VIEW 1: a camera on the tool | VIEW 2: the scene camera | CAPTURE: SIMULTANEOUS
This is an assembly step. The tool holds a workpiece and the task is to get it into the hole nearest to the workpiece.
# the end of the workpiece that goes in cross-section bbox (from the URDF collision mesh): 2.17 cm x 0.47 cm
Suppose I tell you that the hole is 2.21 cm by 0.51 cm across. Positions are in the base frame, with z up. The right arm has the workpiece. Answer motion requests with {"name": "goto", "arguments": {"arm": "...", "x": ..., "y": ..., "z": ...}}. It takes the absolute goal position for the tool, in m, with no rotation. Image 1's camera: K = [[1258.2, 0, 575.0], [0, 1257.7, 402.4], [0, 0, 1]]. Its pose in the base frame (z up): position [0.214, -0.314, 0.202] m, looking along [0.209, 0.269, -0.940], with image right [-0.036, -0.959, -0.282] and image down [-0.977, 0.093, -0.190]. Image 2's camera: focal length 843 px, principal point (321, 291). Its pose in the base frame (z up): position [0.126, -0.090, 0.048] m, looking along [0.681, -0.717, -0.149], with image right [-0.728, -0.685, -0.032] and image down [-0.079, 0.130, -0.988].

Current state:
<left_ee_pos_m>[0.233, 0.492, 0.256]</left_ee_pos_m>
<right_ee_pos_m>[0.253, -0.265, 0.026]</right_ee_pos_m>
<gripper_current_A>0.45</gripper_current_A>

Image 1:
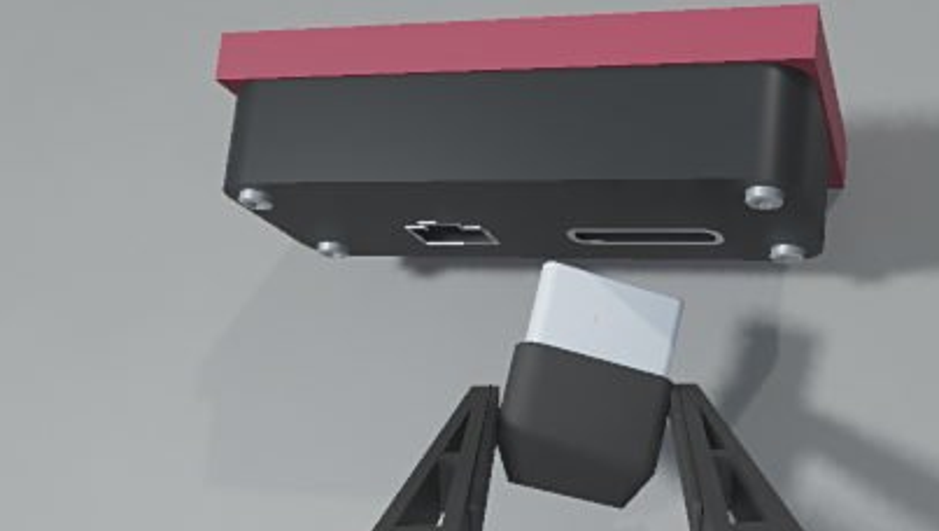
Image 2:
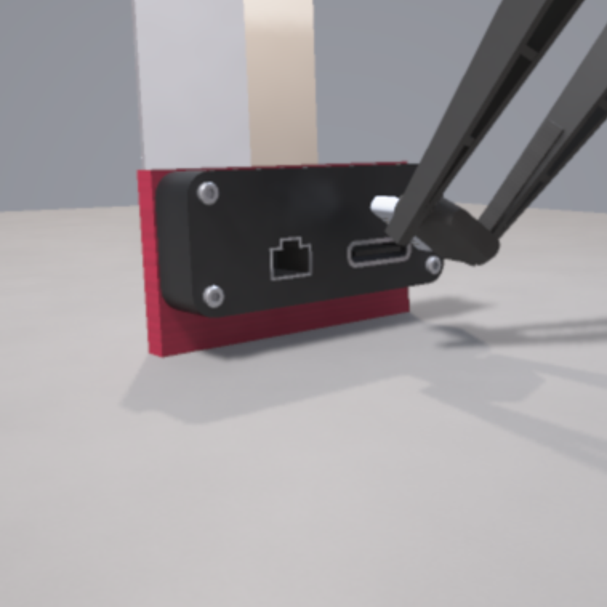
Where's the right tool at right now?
[0.253, -0.265, 0.026]
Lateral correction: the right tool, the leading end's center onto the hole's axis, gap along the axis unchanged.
{"name": "goto", "arguments": {"arm": "right", "x": 0.253, "y": -0.266, "z": 0.018}}
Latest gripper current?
0.45 A
